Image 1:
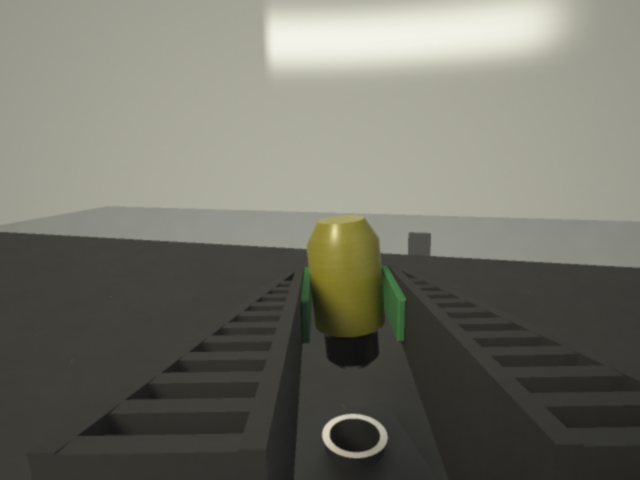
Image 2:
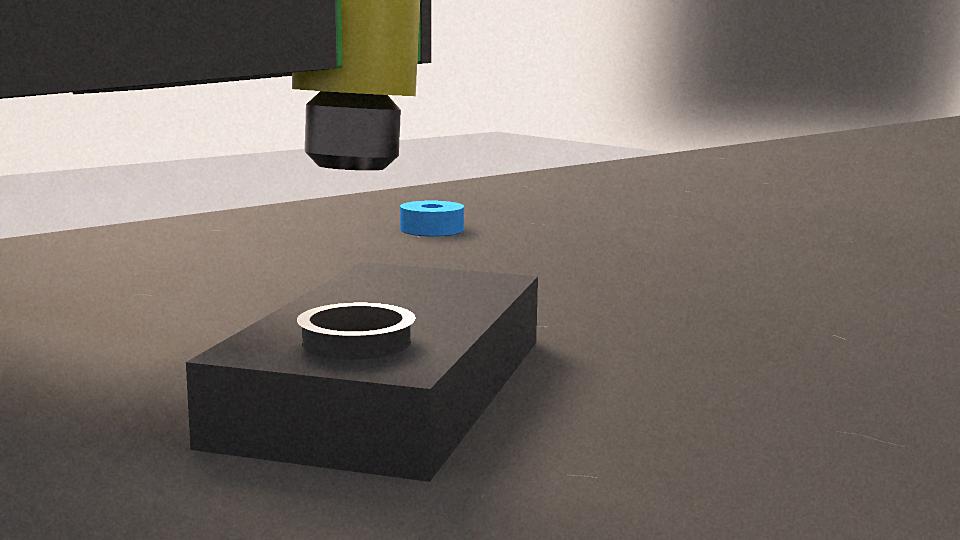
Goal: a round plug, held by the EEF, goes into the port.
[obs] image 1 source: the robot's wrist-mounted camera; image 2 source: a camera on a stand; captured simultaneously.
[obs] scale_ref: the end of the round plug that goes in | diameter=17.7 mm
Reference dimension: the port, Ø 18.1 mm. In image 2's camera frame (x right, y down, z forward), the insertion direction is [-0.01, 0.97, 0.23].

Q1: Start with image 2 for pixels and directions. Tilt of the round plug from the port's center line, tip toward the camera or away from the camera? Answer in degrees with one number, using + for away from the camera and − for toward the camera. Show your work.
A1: If it were straight, the round plug would be seen about 82° from end-on
It's seen about 86° from end-on
Its top leans 86 - 82 = 4° away from the camera, so its tip points toward the camera
=> -4
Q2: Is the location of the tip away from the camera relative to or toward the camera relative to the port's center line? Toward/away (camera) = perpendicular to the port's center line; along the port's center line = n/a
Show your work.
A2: Image 2: tip at (351, 167), port at (356, 318)
Image 1: tip at (353, 360), port at (354, 434)
Let g be the gap along the axis, d the offset away from image 2's camera, and s the offset to the right in image 2
s ≈ -0.6 mm
In image 2 it looks 28.6 mm out along the axis: 0.96 g + 0.28 d = 28.6
In image 1 it looks -0.4 mm across the axis (right is positive): -0.76 d - 0.65 s = -0.4
Solving: g = 29.5 mm, d = 1.0 mm
=> Away
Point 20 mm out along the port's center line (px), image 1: (354, 383)
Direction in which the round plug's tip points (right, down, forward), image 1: [0.10, 0.97, 0.21]
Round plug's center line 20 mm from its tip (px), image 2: (355, 60)
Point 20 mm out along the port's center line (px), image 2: (355, 217)
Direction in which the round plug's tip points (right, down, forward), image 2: [-0.06, 0.98, 0.17]
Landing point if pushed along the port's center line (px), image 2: (353, 316)
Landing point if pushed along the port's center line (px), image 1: (353, 436)
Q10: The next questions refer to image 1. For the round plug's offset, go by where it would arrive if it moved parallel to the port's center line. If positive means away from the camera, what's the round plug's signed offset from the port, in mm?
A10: -1.1 mm
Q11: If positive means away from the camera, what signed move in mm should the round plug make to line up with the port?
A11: +1.1 mm
